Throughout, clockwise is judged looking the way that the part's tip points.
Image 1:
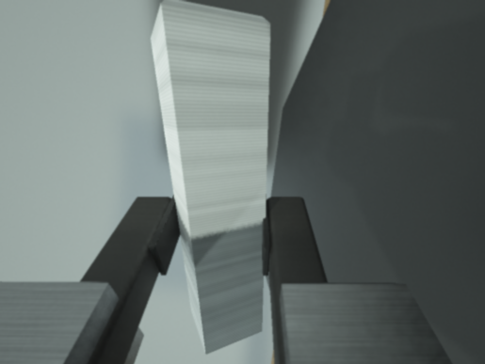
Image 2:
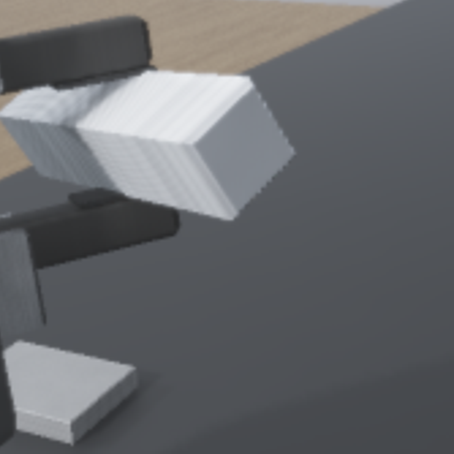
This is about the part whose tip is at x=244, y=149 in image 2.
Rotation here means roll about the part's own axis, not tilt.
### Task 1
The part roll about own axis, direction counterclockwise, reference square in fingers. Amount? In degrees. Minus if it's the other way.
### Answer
-26
